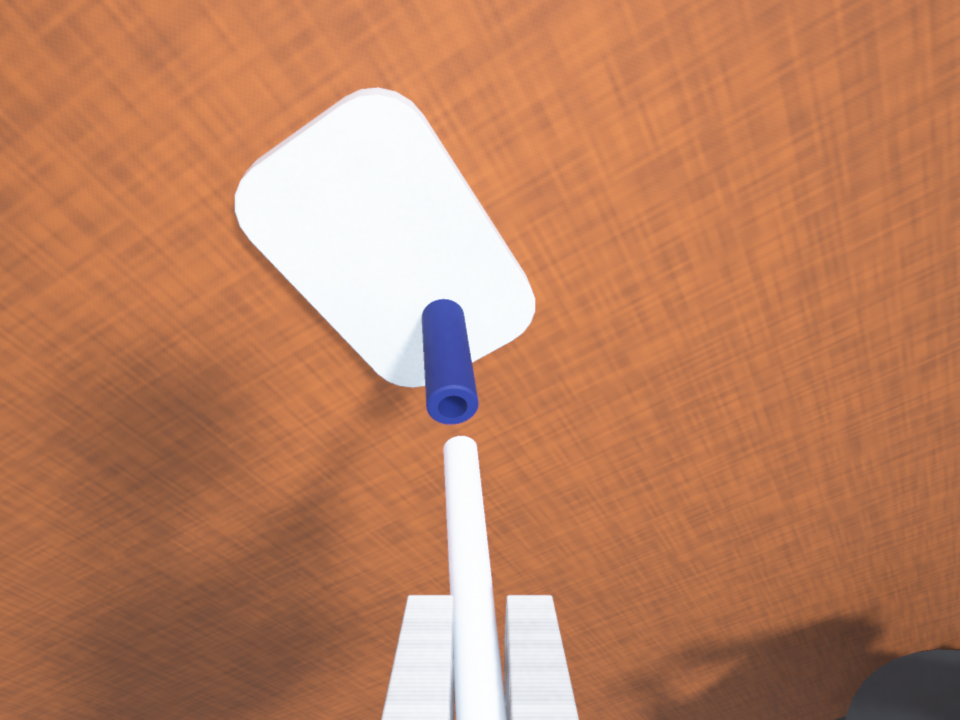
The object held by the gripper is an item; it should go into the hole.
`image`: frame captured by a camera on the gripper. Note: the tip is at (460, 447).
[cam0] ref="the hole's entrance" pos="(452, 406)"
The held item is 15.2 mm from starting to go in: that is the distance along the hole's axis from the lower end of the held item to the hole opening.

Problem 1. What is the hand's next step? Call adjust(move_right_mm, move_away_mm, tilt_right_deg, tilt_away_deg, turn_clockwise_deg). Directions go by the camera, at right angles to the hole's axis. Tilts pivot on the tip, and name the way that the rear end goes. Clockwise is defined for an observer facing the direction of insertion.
adjust(-0.4, 5.5, 1, 2, 0)
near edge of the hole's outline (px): (451, 395)
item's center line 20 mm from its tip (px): (469, 564)
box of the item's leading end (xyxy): [443, 435, 476, 459]
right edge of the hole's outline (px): (467, 405)
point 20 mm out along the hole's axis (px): (462, 497)
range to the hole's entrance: 10.3 cm
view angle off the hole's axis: 42°
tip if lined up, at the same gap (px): (459, 472)
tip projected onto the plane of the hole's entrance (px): (452, 382)
